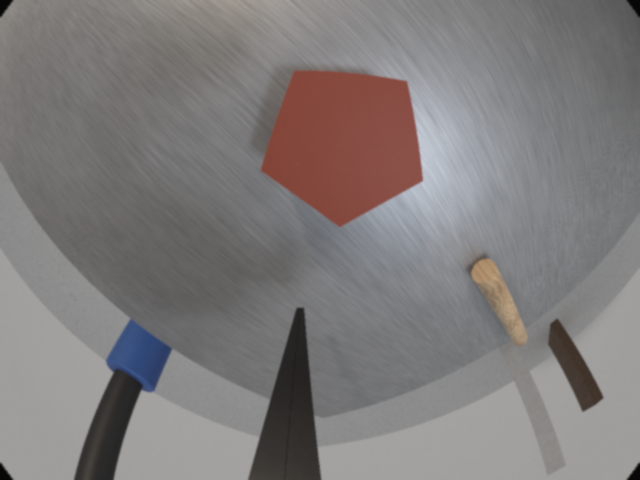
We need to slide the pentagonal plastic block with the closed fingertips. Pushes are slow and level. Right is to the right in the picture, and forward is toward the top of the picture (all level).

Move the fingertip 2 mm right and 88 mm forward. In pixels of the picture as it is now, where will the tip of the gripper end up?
[296, 140]

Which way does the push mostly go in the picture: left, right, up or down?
up

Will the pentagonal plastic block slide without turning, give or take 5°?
No.
